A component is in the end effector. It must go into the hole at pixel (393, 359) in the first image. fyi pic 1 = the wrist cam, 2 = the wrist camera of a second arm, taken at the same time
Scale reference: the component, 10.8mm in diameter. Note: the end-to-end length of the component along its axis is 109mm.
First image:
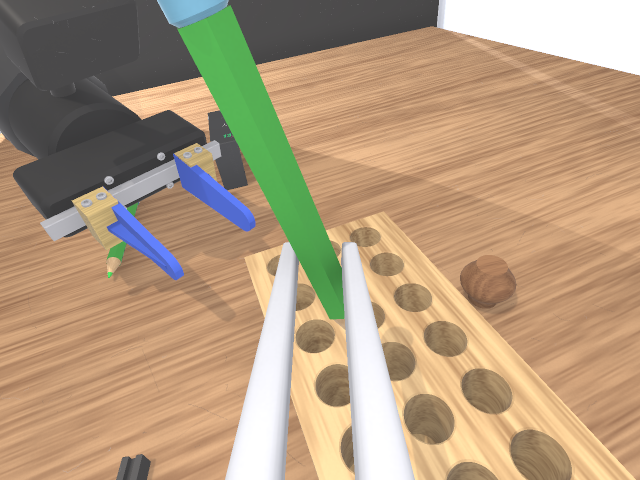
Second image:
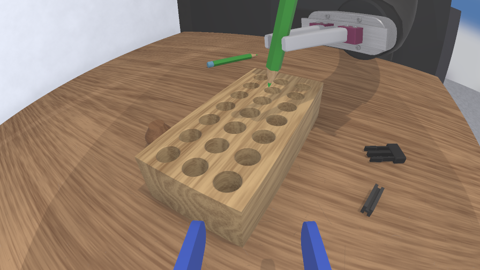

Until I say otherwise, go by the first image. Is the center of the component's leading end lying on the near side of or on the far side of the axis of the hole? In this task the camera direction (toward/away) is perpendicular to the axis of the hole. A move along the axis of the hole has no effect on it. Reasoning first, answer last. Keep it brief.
The first image: lower end at (354, 335), hole at (393, 359)
The second image: lower end at (268, 86), hole at (249, 112)
Let g be the gap along the axis, d the offset away from the first image's camera, and s the offset to the right in the first image
s ≈ -14.1 mm
In the first image it looks 6.2 mm out along the axis: 0.52 g + 0.85 d + 0.08 s = 6.2
In the second image it looks 18.9 mm out along the axis: 0.85 g - 0.29 d + 0.43 s = 18.9
Solving: g = 26.7 mm, d = -7.7 mm
So: Near side
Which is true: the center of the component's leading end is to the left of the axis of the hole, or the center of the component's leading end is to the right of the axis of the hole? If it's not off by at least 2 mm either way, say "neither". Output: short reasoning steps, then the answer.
Lower end at (354, 335), hole at (393, 359)
Gap along the axis ≈ 26.6 mm
Pushed straight in, it lands at (356, 375)
Its miss has a component of 36.5 px left
Scale that way ≈ 2.6 px/mm
Offset = 36.5 / 2.6 = 14.0 mm
So: Left
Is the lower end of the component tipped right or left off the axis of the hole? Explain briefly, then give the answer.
Lower end at (354, 335)
50 mm back along its center line: (302, 227)
If it were straight, that would be at (345, 217)
The difference has a component of 42.5 px left
At about 3.98 px/mm, that's 42.5 / 3.98 = 10.7 mm
Its top leans asin(10.7 / 50) = 12° that way, so its lower end points right
So: Right
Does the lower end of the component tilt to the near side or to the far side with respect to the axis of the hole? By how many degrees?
2° to the far side
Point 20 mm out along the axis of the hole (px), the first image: (394, 329)
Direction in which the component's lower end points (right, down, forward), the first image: [0.32, 0.71, 0.63]
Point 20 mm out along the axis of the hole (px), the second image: (249, 90)
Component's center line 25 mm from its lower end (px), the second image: (275, 57)
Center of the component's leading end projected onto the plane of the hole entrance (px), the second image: (267, 116)
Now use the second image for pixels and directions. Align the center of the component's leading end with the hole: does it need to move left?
Yes
